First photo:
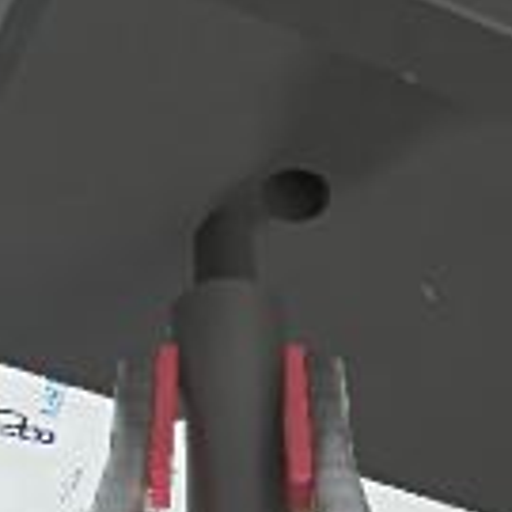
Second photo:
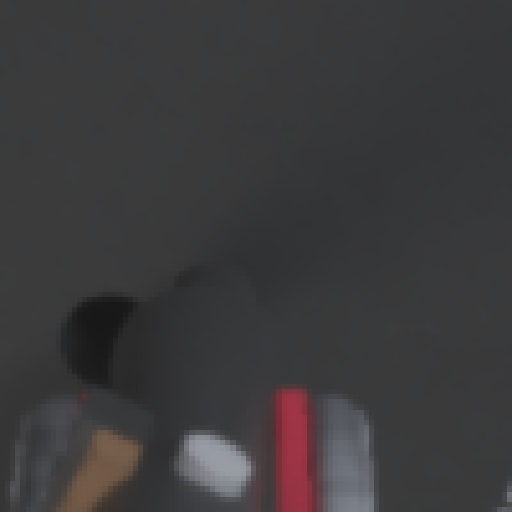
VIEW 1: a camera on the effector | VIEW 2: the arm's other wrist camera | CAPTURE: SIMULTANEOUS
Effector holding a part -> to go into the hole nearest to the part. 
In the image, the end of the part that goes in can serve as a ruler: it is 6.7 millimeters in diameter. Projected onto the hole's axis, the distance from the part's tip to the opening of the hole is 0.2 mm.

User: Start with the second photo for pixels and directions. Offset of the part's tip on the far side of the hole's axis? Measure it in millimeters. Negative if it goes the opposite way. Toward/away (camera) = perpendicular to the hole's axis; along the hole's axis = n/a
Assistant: -4.9
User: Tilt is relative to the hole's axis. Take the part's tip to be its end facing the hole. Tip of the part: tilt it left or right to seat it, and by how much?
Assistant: Left by 3°
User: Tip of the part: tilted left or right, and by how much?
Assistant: Right by 3°
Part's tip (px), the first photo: (222, 224)
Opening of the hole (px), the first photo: (294, 196)
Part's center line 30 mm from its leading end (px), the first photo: (234, 437)
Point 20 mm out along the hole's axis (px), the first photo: (300, 332)
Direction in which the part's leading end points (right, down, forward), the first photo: [-0.04, -0.71, 0.70]
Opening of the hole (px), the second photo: (111, 342)
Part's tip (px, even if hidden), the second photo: (214, 293)
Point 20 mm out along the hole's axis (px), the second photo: (92, 457)
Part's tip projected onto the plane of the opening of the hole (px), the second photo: (214, 292)
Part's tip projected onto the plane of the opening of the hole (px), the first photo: (222, 223)
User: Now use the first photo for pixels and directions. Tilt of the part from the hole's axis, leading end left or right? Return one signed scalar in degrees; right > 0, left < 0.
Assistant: -3
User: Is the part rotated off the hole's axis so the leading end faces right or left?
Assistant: Left
